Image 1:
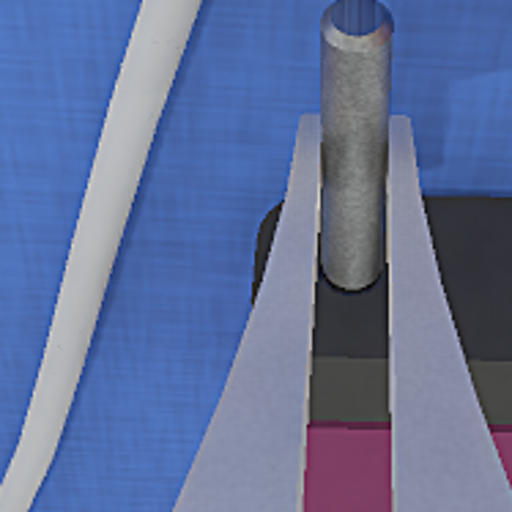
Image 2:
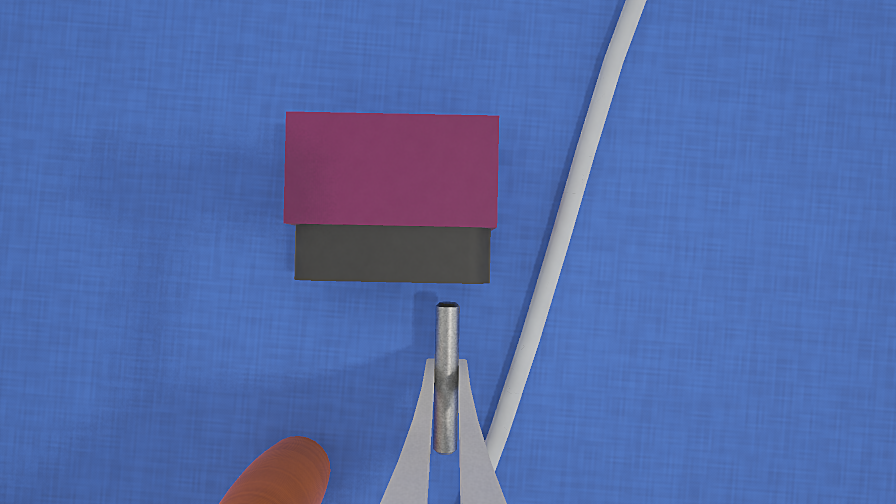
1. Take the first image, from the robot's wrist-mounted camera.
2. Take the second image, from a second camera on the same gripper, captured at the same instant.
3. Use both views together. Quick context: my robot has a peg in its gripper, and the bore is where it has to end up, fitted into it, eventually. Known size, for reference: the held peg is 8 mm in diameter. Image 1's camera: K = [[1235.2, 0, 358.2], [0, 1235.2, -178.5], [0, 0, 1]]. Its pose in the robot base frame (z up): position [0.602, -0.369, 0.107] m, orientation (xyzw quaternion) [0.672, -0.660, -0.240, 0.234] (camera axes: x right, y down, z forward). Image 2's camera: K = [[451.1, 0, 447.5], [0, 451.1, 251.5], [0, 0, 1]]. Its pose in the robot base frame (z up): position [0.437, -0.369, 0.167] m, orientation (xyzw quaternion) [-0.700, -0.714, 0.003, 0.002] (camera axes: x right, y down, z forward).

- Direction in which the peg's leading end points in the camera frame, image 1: [-0.01, 0.77, 0.63]
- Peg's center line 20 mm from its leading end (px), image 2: (446, 362)
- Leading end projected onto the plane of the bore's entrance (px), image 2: (448, 281)
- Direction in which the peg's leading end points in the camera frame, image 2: [0.02, -1.00, 0.01]
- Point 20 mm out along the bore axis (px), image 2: (447, 339)
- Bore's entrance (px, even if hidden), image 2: (448, 280)
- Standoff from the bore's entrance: 7 mm

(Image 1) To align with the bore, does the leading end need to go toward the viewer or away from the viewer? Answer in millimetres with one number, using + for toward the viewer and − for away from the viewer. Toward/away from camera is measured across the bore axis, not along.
-5

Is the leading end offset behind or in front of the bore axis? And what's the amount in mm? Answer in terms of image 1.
5 mm in front
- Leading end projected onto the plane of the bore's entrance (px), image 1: (351, 293)
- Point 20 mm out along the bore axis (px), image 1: (353, 176)
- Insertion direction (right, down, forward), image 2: [0.02, -1.00, 0.01]
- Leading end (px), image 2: (447, 302)
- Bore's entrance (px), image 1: (351, 261)
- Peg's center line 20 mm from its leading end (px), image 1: (354, 176)
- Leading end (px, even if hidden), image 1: (352, 265)
